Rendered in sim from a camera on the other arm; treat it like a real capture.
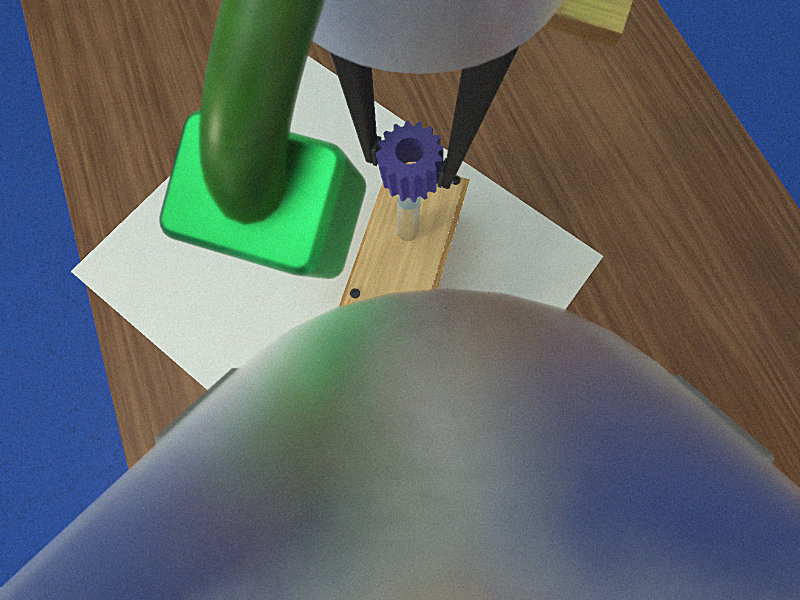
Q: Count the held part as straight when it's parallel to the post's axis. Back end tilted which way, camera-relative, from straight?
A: Toward the camera.
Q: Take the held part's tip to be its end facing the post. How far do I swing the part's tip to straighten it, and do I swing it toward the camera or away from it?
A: 3°, toward the camera
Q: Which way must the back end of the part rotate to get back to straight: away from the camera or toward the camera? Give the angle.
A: Away from the camera, 3°
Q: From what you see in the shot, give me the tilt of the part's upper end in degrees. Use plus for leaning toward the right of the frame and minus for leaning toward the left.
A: -5°
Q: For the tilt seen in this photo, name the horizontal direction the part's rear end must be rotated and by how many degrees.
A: Right, 5°
